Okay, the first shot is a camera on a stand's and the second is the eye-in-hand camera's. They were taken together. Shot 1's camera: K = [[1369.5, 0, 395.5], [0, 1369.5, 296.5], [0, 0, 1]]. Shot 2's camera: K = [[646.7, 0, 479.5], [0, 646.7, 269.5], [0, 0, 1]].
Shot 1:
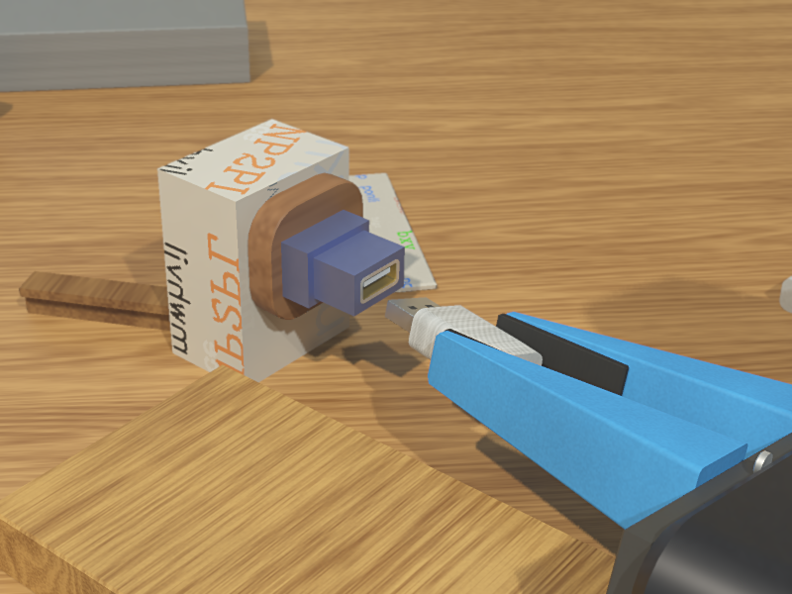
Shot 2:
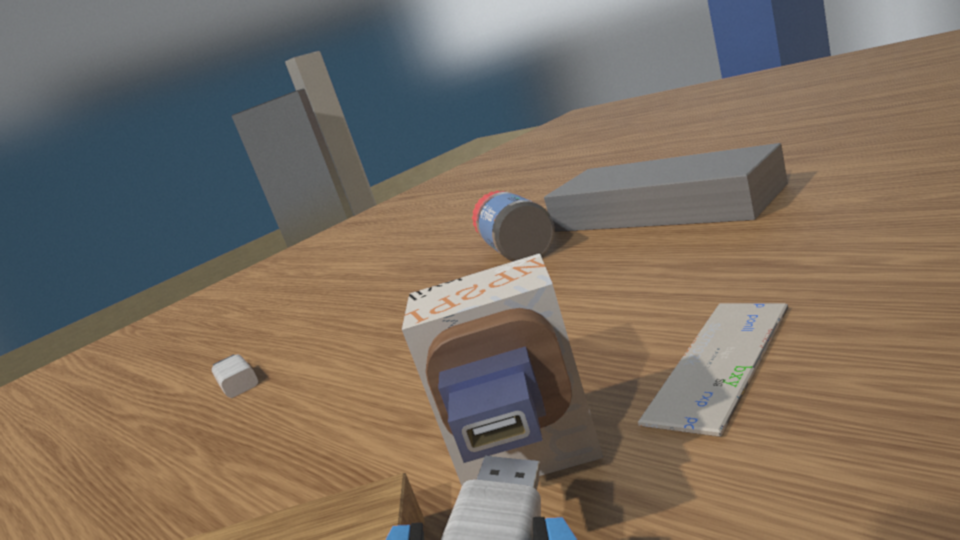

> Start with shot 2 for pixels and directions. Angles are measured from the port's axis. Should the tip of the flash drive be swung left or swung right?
It should be swung left.
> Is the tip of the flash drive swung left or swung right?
It's swung right.
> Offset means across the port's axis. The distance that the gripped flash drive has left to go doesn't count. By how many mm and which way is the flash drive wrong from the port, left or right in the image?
2.7 mm right
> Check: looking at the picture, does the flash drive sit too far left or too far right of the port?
Too far right
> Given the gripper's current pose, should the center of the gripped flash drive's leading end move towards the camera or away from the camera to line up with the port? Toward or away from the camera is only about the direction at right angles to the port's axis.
towards
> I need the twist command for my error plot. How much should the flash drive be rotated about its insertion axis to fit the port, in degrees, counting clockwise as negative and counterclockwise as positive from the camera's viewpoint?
15°
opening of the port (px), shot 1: (379, 281)
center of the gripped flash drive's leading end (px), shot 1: (405, 306)
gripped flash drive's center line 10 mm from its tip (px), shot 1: (430, 322)
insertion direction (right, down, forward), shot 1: [-0.77, -0.34, 0.54]
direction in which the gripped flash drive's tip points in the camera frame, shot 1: [-0.59, -0.37, 0.72]
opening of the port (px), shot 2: (495, 431)
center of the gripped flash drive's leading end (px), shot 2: (512, 466)
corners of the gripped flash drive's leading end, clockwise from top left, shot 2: (484, 454), (539, 460), (539, 478), (485, 472)
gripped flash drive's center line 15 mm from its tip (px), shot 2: (498, 512)
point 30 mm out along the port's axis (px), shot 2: (505, 522)
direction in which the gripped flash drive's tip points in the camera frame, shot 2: [0.22, -0.32, 0.92]
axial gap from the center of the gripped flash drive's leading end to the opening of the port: 6.6 mm
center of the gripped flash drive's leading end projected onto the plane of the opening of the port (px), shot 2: (509, 449)
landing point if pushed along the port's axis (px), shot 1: (384, 297)
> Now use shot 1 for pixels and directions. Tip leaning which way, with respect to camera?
Away from the camera.
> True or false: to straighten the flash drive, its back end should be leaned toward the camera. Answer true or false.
false
